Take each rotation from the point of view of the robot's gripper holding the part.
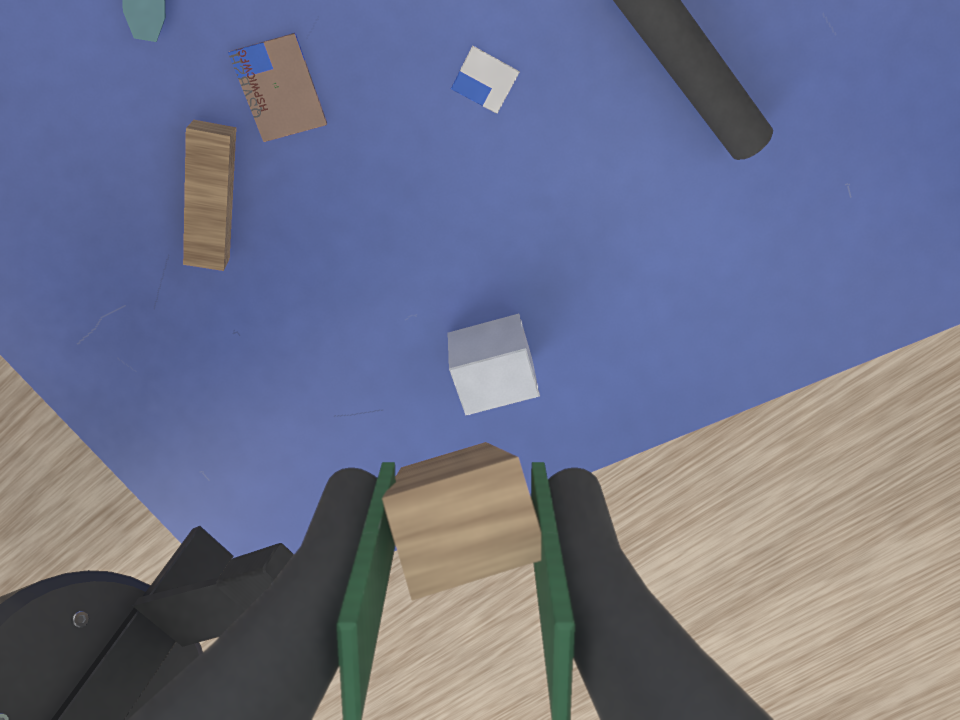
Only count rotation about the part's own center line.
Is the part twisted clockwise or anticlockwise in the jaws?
Anticlockwise

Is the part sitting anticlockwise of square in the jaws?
Yes
